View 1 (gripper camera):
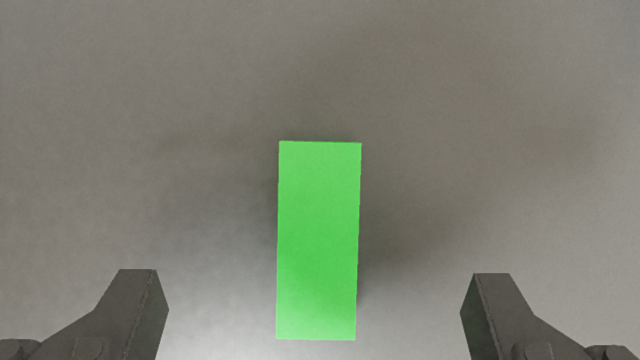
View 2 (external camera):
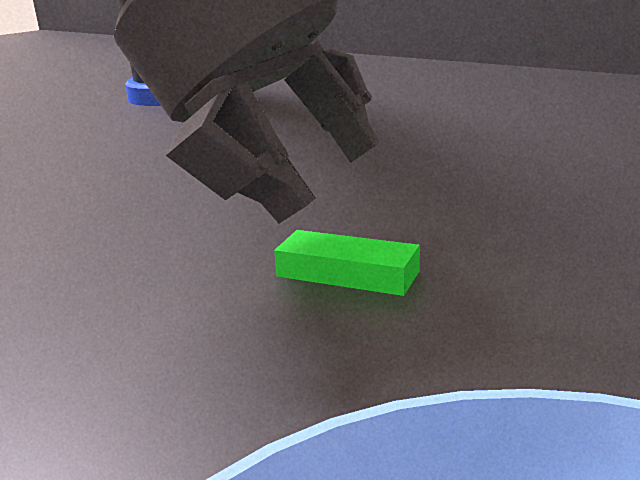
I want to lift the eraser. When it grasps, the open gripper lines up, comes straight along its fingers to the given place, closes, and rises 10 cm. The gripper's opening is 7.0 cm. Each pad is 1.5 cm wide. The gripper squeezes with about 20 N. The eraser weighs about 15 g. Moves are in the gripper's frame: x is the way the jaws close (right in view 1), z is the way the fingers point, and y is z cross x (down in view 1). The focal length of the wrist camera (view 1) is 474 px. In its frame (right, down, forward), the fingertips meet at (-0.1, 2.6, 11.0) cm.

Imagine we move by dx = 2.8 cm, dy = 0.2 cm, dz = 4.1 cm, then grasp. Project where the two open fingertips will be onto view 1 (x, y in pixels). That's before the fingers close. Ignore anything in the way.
(292, 181) and (525, 184)

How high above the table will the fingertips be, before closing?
1.0 cm

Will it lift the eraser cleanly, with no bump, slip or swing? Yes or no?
No

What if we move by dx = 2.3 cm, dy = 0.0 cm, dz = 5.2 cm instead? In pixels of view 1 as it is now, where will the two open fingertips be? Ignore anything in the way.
(279, 153) and (501, 156)

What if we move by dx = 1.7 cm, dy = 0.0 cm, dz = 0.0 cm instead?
(235, 291) and (537, 294)

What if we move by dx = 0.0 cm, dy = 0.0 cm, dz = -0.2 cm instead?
(161, 297) and (467, 300)

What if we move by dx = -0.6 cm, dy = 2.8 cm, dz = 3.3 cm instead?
(188, 258) and (405, 260)

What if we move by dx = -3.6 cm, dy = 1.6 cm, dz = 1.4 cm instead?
(57, 280) and (312, 283)
